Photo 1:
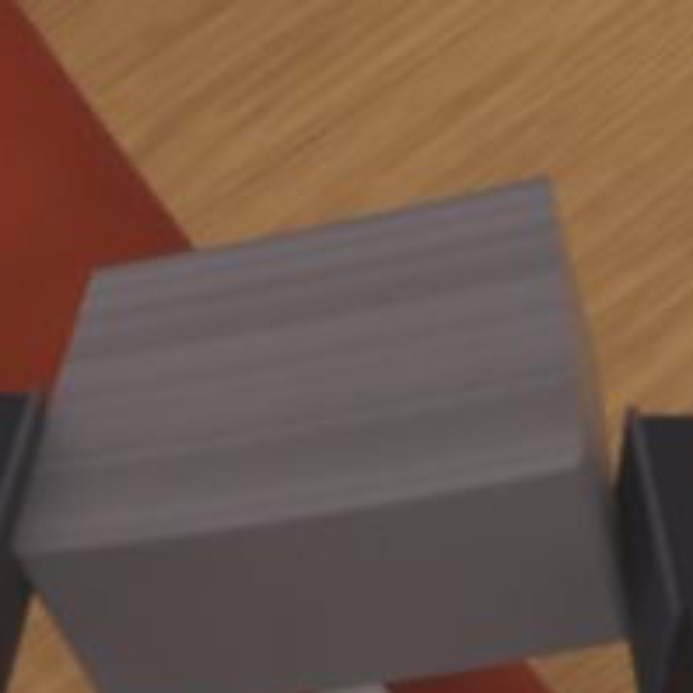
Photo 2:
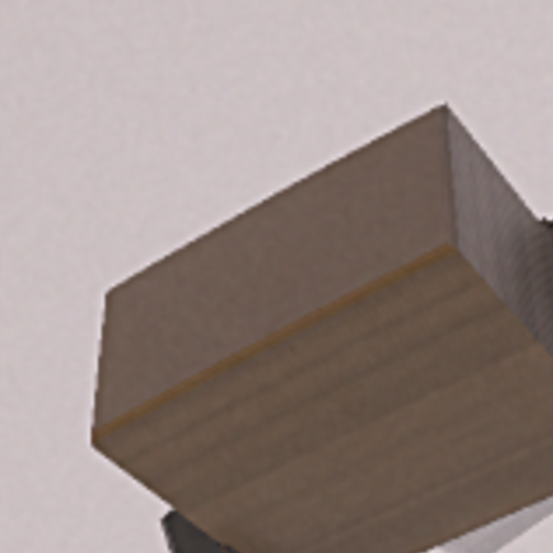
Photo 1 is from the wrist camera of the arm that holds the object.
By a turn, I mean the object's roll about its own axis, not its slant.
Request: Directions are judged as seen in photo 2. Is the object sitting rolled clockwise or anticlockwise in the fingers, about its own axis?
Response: clockwise

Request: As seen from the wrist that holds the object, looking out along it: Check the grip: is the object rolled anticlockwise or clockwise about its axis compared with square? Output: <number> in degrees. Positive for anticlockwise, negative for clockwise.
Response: 17

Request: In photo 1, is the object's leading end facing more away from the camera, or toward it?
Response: away

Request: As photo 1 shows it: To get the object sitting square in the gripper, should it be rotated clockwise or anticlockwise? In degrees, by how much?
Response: 17° clockwise
